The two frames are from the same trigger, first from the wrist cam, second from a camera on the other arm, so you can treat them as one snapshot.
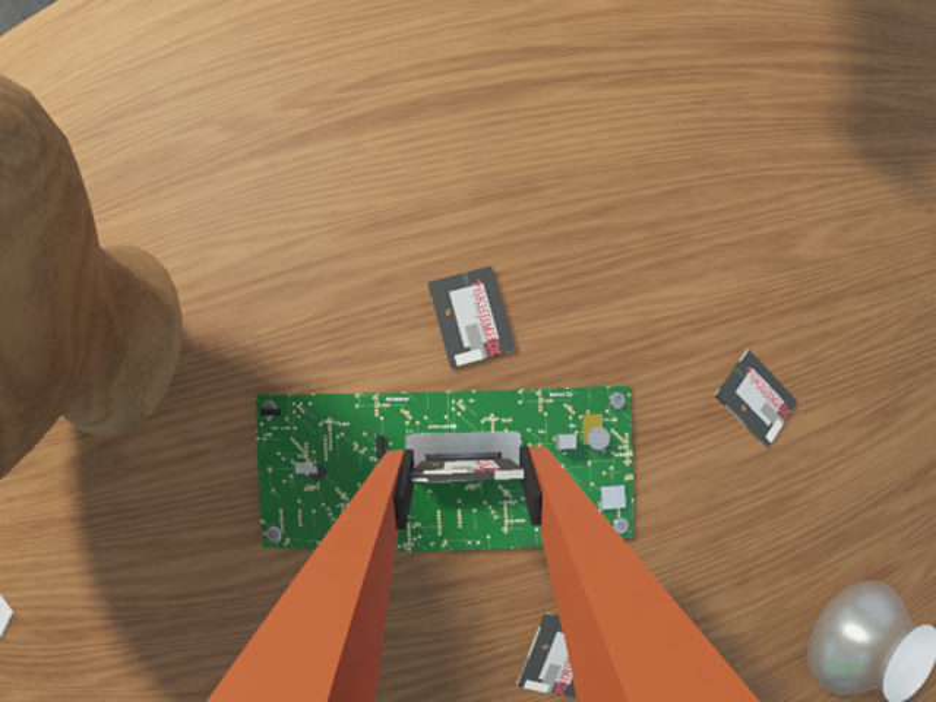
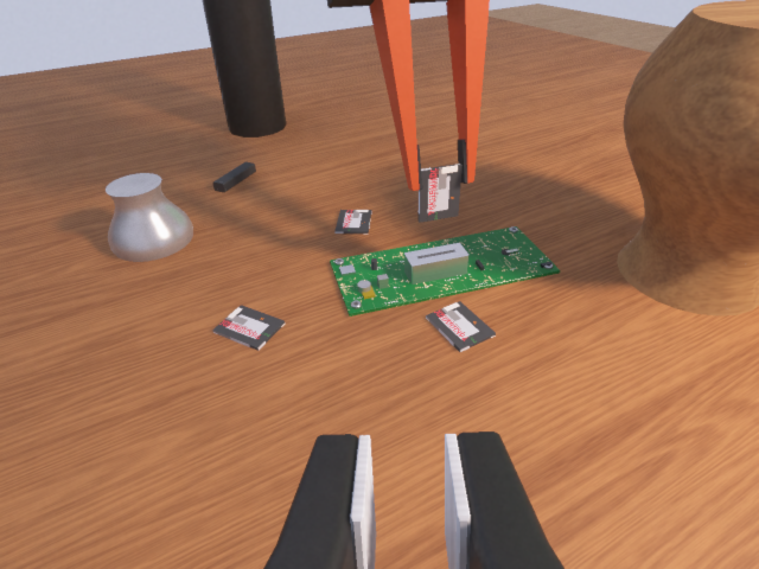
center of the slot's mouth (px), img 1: (463, 457)
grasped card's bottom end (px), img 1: (465, 463)
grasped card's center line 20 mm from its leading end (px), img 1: (466, 470)
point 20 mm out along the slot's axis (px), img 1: (464, 462)
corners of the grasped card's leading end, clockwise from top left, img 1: (420, 460), (508, 458), (509, 465), (421, 468)
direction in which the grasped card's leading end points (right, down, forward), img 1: [-0.05, 0.13, 0.99]
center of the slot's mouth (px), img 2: (436, 254)
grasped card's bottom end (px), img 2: (438, 218)
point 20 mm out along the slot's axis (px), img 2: (438, 225)
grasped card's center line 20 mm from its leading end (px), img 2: (439, 187)
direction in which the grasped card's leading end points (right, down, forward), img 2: [0.03, 0.79, 0.61]
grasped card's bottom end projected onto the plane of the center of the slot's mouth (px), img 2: (436, 254)
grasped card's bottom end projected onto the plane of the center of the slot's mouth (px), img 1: (463, 457)
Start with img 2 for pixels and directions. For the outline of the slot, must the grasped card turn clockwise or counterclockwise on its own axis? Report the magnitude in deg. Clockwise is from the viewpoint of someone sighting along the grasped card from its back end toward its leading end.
0°
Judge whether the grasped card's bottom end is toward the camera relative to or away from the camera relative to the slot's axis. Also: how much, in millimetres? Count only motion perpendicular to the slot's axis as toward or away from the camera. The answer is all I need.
0.0 mm
